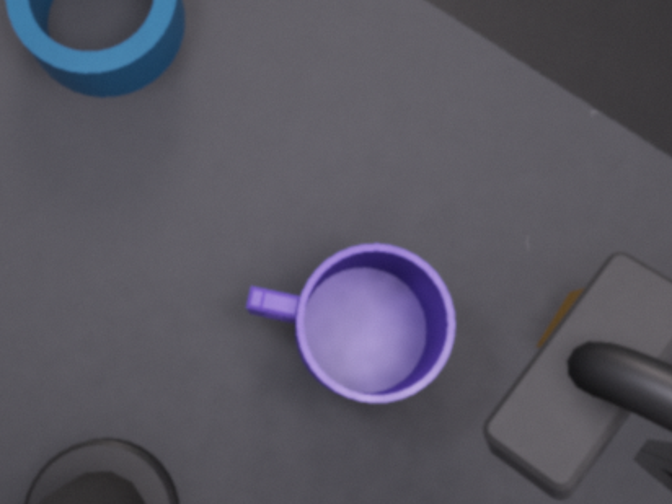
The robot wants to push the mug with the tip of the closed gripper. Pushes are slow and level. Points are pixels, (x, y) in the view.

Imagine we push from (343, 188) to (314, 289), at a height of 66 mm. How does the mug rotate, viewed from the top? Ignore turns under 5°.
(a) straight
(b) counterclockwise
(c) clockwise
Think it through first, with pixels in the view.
In the view, it goes mostly down.
The center of mass is at (357, 325). Projected to the push's height, it's at (362, 321).
The push's line passes left of the center of mass.
Pushing down, left of the center of mass, turns it counterclockwise.
Answer: b
